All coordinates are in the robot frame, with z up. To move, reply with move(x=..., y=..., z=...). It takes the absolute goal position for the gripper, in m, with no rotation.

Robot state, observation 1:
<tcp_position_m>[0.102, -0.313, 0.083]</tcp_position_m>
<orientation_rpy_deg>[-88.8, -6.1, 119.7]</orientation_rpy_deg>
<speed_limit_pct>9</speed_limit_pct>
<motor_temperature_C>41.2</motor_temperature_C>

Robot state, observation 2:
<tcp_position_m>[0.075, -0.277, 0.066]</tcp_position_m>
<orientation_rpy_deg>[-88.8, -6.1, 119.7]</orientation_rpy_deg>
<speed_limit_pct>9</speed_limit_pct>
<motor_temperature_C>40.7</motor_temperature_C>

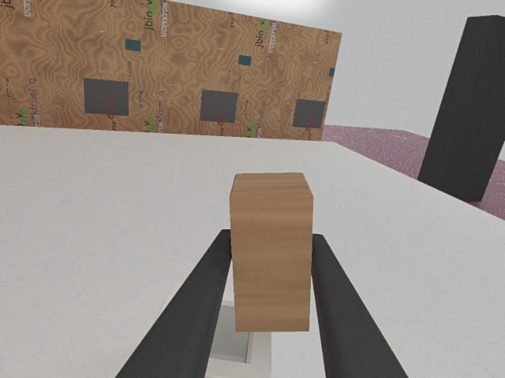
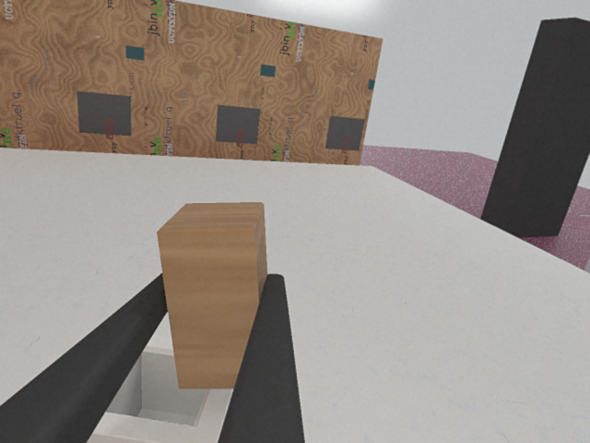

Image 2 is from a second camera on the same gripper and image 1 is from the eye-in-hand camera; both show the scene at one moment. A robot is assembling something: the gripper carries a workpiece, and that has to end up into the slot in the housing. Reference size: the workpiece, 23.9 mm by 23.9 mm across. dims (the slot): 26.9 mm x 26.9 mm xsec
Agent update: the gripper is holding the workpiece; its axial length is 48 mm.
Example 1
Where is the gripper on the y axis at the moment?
-0.277 m

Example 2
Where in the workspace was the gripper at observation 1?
[0.102, -0.313, 0.083]

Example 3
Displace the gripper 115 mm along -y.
move(x=0.075, y=-0.392, z=0.066)

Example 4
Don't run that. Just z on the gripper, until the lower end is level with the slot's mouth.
move(x=0.075, y=-0.277, z=0.056)
